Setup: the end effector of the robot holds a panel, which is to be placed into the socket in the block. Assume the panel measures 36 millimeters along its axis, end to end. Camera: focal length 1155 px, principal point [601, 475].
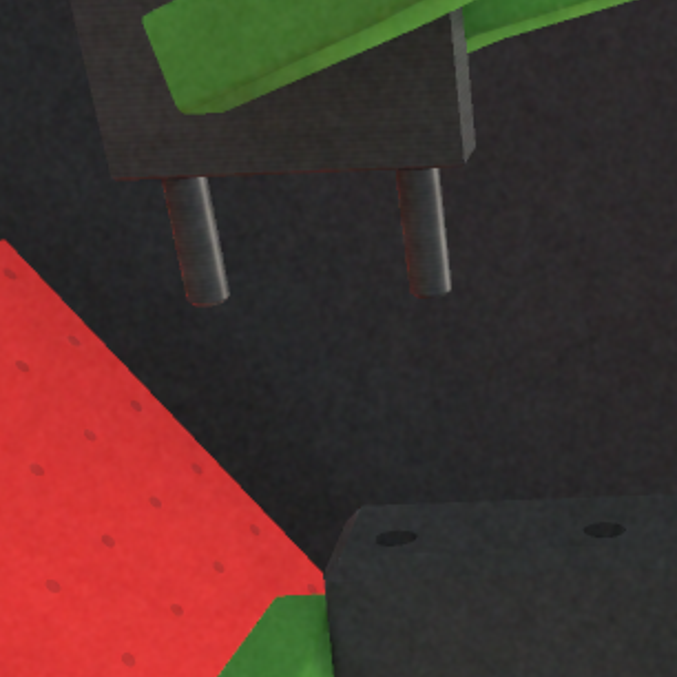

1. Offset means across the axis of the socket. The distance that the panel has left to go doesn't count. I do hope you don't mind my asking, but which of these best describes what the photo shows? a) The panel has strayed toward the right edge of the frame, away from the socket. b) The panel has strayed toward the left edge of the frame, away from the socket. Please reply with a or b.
b
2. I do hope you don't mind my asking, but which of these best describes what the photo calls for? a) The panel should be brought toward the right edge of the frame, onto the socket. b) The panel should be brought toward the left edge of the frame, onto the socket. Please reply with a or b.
a
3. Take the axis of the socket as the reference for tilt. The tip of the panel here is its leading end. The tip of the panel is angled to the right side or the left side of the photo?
It is angled to the right side.
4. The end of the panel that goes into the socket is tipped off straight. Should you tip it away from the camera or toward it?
toward
